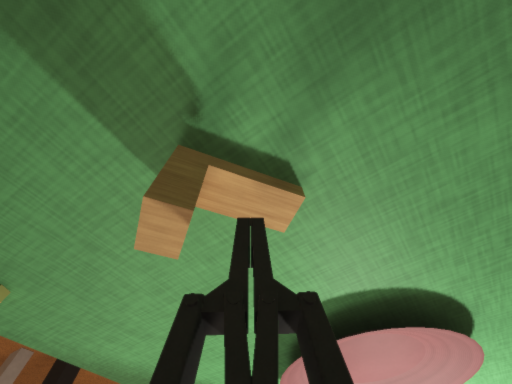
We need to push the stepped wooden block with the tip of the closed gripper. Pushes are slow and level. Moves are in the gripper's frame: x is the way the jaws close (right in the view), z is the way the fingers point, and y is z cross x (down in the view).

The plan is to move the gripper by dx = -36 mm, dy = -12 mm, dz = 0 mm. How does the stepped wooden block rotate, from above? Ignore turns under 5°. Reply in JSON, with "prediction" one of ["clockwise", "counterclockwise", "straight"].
{"prediction": "straight"}

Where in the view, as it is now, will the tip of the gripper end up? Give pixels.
(182, 211)

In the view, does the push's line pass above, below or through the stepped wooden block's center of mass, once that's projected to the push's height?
Through it

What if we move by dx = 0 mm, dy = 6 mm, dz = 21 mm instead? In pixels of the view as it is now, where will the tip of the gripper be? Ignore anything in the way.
(250, 213)

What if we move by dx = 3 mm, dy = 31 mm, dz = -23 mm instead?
(256, 300)

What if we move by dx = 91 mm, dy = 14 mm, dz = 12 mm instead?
(391, 231)

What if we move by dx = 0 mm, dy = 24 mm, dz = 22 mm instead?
(250, 234)

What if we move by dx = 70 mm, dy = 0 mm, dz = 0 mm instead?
(373, 227)

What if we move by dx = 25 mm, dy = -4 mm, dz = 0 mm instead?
(296, 222)
